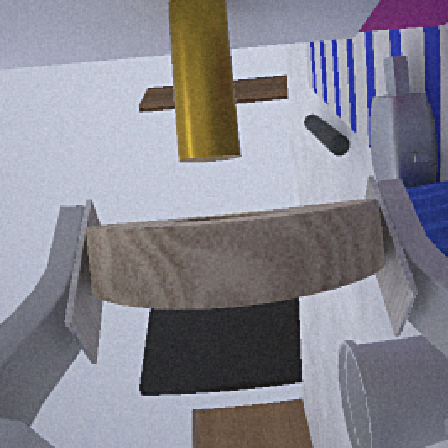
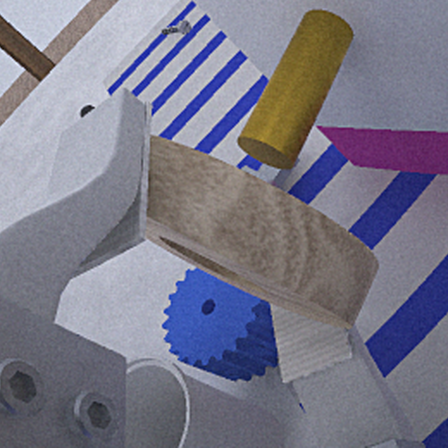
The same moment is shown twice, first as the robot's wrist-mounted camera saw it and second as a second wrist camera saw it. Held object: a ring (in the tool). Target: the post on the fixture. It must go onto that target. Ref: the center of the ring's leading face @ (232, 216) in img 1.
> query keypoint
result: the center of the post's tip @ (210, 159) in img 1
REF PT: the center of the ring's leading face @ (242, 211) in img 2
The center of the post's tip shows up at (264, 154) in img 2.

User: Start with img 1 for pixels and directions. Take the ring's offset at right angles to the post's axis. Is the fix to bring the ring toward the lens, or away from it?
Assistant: Toward the lens, 2 mm.
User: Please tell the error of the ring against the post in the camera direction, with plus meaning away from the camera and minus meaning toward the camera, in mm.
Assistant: +2 mm
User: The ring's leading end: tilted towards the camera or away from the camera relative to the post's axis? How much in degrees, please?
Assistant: 0 degrees
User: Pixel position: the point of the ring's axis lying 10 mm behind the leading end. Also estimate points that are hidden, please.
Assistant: (237, 264)
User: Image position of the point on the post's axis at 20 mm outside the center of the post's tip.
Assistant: (220, 257)
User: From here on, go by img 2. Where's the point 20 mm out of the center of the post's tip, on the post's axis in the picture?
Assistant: (218, 241)
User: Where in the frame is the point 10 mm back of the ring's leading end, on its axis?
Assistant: (219, 254)
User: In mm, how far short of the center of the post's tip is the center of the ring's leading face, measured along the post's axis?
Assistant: 12 mm
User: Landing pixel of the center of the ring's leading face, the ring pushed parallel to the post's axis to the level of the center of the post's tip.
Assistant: (268, 161)
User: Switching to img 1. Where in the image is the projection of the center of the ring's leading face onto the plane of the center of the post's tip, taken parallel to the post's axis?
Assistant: (226, 158)
